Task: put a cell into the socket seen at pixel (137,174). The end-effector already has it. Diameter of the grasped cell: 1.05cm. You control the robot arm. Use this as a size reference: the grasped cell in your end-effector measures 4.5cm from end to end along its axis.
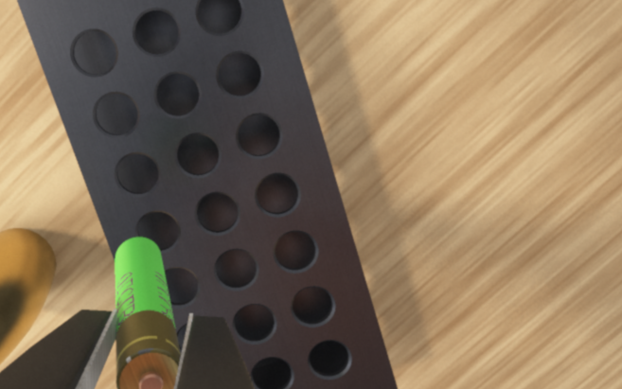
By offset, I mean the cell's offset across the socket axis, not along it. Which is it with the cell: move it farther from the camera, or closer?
Move it closer to the camera, 5.8 mm.
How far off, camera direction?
5.8 mm too far from the camera.
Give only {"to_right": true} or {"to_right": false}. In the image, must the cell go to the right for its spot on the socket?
{"to_right": false}
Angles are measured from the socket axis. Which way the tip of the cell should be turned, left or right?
It should be turned to the right.
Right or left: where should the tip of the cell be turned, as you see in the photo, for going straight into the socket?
right
